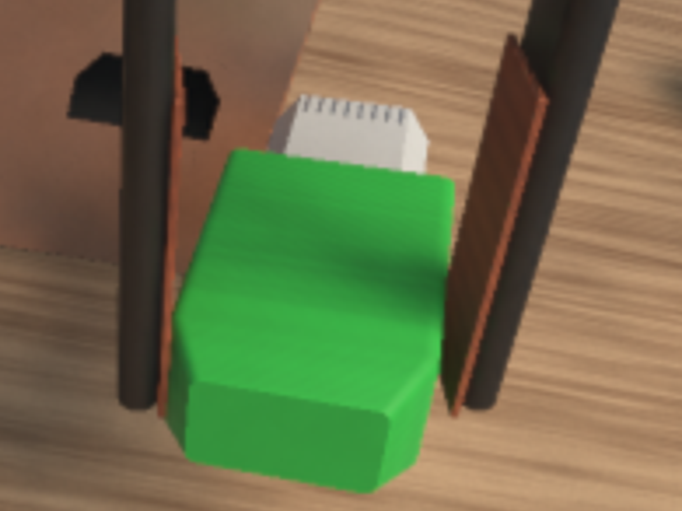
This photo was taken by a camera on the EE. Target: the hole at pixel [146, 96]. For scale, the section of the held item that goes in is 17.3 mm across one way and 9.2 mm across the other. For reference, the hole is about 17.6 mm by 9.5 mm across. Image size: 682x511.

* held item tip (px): (350, 136)
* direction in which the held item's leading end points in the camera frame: [0.26, -0.63, 0.73]
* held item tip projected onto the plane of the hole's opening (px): (341, 104)
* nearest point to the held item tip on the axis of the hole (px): (148, 128)

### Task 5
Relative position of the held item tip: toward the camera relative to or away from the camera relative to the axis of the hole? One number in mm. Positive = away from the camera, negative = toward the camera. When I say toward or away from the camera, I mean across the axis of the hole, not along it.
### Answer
6

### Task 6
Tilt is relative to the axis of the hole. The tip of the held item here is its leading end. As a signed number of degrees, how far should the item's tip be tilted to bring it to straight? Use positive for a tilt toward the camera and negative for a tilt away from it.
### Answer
+6.7°

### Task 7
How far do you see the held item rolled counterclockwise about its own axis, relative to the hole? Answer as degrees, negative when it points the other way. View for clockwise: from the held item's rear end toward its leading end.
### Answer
11.4

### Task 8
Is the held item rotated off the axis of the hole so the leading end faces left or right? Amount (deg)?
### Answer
13.7° right
